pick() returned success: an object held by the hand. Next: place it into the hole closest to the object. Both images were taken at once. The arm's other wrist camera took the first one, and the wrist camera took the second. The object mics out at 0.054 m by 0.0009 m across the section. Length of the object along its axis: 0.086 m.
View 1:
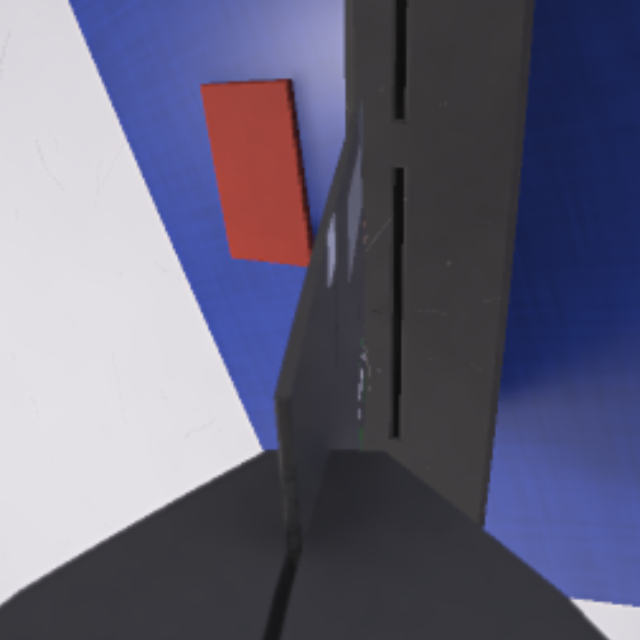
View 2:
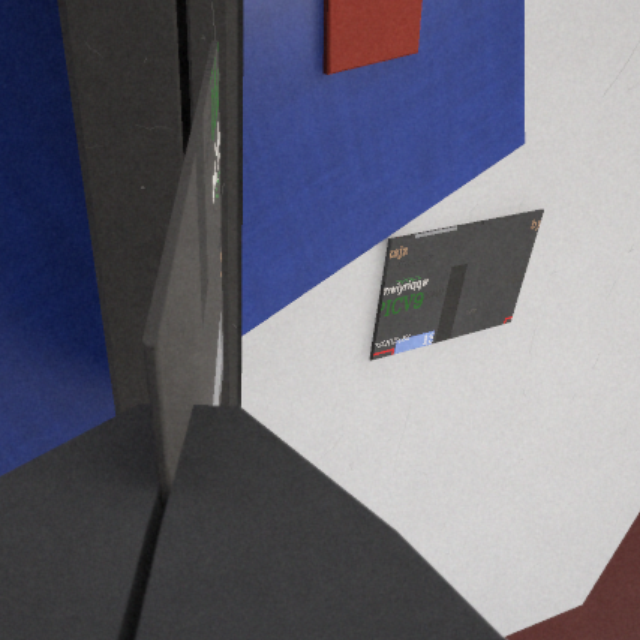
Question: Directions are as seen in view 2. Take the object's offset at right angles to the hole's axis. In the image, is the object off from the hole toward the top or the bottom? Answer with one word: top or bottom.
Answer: bottom

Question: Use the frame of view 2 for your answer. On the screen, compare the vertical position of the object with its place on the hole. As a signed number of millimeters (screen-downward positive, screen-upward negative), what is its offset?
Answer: +14.2 mm

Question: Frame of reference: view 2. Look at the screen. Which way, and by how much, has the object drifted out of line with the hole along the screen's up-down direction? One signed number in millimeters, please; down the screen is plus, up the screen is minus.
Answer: +14.2 mm

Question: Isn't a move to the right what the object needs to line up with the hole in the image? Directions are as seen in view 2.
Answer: No

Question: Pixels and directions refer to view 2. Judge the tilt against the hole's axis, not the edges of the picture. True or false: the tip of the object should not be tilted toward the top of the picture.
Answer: True

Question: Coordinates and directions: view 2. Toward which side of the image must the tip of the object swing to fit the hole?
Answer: Left

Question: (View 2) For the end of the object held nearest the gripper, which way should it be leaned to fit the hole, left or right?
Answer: right
